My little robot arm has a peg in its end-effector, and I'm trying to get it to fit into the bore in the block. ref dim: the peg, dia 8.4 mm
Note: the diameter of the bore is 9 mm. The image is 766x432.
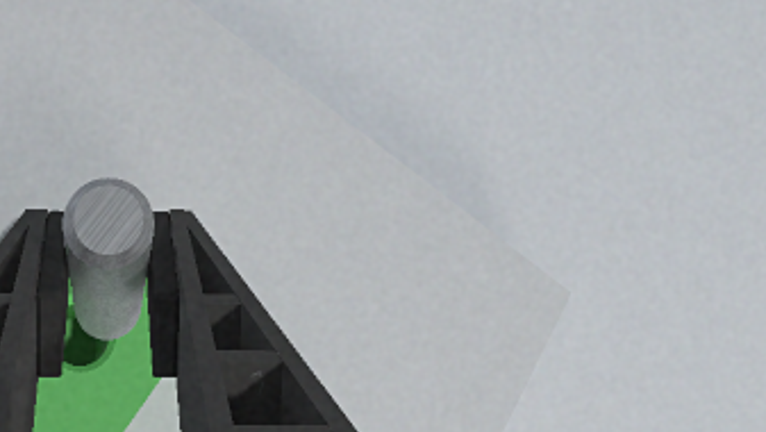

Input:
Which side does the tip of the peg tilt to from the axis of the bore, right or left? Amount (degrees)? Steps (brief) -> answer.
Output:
Tip at (107, 306)
30 mm back along its center line: (108, 246)
If it were straight, that would be at (153, 249)
The difference has a component of 44.7 px left
At about 9.92 px/mm, that's 44.7 / 9.92 = 4.5 mm
Its back end leans asin(4.5 / 30) = 9° that way, so its tip points right
Final answer: right, 9°
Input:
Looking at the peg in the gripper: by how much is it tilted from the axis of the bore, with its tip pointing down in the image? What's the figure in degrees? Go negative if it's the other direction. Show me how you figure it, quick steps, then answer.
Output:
Tip at (107, 306)
30 mm back along its center line: (108, 246)
If it were straight, that would be at (153, 249)
The difference has a component of 1.7 px up in the image
At about 10.17 px/mm, that's 1.7 / 10.17 = 0.2 mm
Its back end leans asin(0.2 / 30) = 0° that way
Final answer: 0
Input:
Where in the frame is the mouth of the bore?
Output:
(80, 333)
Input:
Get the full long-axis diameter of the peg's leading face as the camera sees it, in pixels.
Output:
52 px
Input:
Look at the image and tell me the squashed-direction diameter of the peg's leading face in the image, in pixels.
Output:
50 px
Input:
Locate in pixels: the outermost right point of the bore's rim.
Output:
(110, 334)
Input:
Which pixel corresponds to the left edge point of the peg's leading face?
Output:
(82, 306)
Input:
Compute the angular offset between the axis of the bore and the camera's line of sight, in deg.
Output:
12°
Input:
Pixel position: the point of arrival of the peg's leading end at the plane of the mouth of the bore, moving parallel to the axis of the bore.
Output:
(80, 340)
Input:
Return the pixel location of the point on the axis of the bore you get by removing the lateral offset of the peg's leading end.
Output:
(107, 298)
